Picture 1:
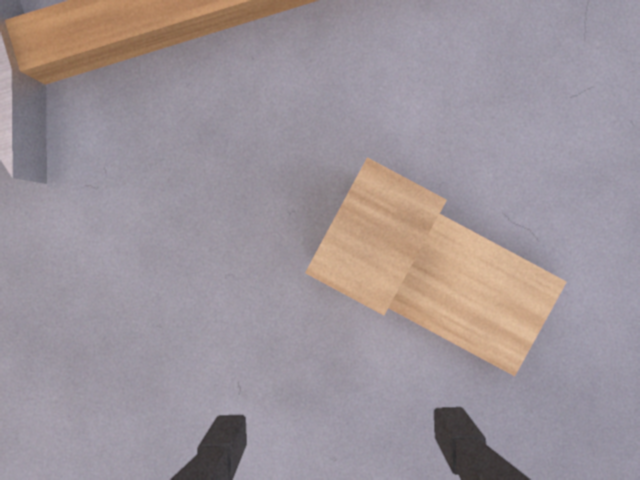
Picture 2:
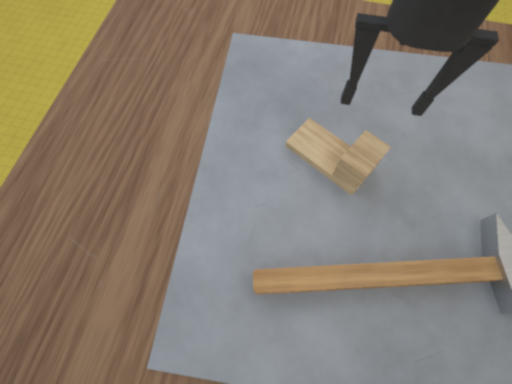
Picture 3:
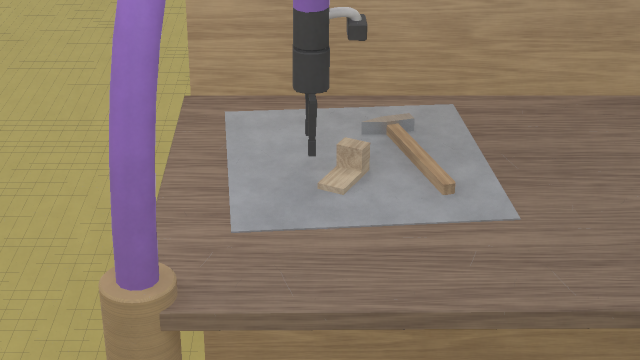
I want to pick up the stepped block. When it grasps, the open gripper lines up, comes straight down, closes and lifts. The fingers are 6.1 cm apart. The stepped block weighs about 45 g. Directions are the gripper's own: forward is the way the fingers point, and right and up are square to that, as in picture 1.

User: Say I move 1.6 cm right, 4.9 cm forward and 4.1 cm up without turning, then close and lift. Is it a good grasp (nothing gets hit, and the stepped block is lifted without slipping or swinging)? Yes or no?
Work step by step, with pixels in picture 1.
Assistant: Open fingertips: (298, 287) and (443, 281)
Their height above the table: -1.1 cm
Way in: a finger hits the stepped block at (459, 299).
Answer: No

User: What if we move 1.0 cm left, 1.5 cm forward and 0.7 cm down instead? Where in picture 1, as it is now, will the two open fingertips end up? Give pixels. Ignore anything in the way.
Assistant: (226, 436) and (397, 430)

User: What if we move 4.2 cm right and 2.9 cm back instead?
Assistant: (383, 466) and (613, 459)
